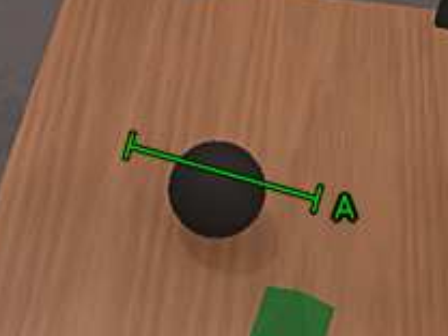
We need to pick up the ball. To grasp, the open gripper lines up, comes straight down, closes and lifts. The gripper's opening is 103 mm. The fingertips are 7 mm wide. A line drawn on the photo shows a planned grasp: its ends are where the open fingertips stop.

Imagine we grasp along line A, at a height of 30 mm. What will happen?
It's held firmly, and lifts cleanly.
